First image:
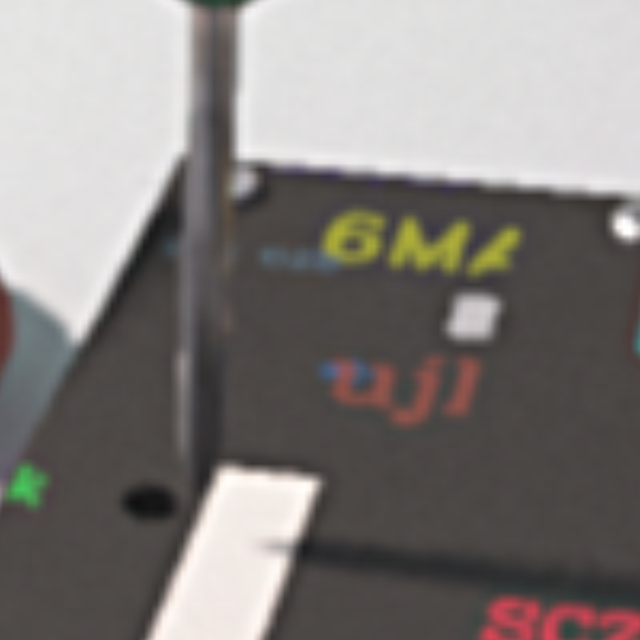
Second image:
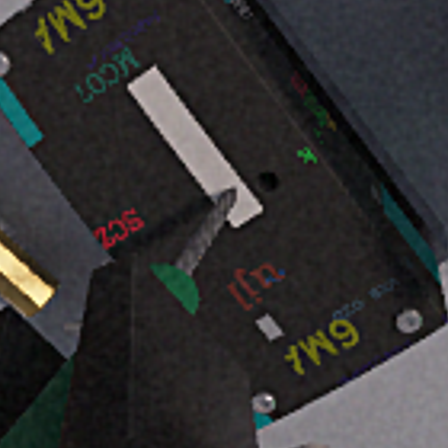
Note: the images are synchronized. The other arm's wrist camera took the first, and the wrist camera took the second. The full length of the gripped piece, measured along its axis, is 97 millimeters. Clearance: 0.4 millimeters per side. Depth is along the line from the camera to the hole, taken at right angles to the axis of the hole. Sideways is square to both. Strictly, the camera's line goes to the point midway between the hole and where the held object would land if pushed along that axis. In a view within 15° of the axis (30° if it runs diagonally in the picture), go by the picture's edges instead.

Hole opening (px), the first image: (153, 500)
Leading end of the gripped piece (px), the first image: (199, 494)
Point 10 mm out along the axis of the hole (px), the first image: (141, 375)
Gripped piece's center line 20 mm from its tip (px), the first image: (208, 232)
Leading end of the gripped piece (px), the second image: (234, 187)
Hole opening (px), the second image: (267, 182)
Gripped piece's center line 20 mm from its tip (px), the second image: (203, 236)
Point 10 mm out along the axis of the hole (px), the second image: (260, 201)
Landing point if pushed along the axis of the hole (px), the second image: (237, 181)
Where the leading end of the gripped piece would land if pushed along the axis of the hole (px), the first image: (203, 537)
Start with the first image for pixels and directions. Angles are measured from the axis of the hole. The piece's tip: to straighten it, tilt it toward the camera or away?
Toward, by 2.4°.
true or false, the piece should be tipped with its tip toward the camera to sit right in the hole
true
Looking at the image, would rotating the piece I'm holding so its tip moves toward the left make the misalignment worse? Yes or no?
Yes
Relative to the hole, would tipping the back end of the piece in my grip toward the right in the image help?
No
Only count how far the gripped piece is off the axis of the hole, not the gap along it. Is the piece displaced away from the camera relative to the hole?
No
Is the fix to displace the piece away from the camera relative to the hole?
Yes
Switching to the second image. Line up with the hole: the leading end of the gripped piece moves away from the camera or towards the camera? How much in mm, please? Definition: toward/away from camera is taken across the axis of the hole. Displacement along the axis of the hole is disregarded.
2 mm towards
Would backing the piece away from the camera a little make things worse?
Yes
